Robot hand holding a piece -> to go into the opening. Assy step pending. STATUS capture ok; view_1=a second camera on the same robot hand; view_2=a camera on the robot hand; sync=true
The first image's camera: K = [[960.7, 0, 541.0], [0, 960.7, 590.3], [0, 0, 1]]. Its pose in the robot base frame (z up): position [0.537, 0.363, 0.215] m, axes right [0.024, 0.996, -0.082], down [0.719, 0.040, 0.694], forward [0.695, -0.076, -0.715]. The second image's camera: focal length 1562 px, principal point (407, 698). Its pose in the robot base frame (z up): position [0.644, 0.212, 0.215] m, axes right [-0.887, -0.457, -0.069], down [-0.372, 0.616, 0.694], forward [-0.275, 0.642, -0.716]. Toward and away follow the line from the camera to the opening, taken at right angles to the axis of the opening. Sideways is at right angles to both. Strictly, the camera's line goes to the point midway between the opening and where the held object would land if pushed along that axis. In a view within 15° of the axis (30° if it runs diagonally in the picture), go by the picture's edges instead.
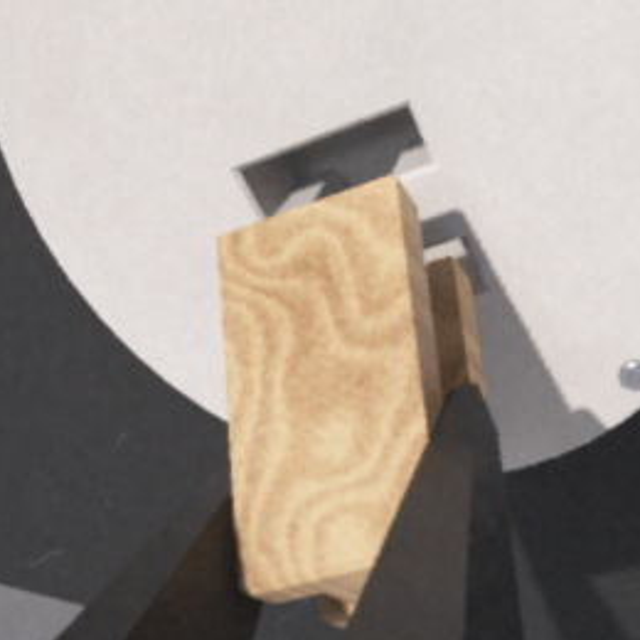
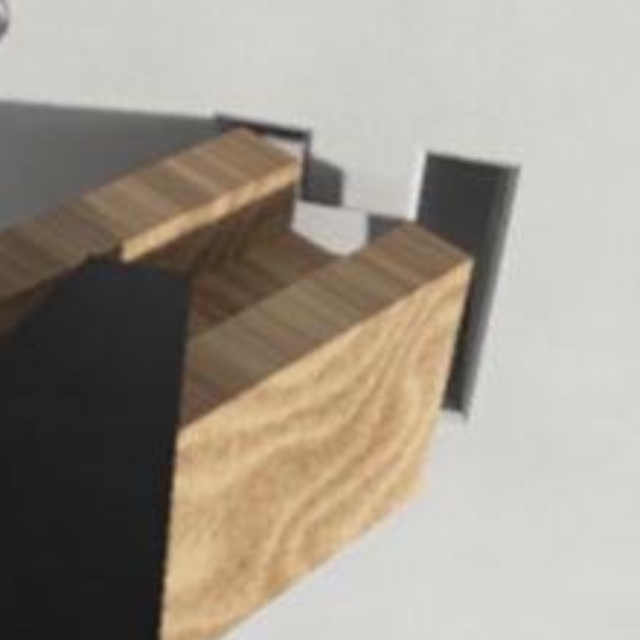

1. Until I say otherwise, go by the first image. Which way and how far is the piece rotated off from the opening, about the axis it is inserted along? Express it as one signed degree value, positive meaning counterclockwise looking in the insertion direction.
-2°
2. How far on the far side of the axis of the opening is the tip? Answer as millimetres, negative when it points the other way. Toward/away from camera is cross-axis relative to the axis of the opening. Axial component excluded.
0
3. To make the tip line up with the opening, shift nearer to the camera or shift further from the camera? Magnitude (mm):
0 mm
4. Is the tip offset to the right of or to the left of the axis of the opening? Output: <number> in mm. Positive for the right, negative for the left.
0
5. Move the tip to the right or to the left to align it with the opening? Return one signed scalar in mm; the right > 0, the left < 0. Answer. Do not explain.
0
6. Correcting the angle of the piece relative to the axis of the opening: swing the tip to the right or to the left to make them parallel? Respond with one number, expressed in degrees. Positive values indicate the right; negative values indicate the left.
27
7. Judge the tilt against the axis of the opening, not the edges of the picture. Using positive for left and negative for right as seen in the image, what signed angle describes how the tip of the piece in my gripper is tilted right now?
27°
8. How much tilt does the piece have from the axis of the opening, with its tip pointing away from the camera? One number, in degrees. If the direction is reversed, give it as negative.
-21
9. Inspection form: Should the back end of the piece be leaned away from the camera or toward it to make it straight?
The back end should be leaned 21° toward the camera.
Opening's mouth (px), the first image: (365, 231)
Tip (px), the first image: (350, 254)
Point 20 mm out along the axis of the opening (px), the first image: (341, 279)
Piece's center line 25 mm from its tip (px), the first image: (363, 373)
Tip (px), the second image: (340, 313)
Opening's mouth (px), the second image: (346, 278)
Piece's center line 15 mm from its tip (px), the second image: (260, 359)
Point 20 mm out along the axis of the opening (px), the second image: (330, 362)
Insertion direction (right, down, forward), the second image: [0.07, -0.69, 0.72]
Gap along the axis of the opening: 10 mm
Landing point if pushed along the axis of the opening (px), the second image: (348, 274)
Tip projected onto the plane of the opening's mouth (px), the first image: (361, 232)
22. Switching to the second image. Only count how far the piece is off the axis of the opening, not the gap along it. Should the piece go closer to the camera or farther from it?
Farther
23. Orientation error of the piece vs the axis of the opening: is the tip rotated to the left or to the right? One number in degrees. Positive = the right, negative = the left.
33
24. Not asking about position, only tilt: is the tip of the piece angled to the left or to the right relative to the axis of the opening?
Right
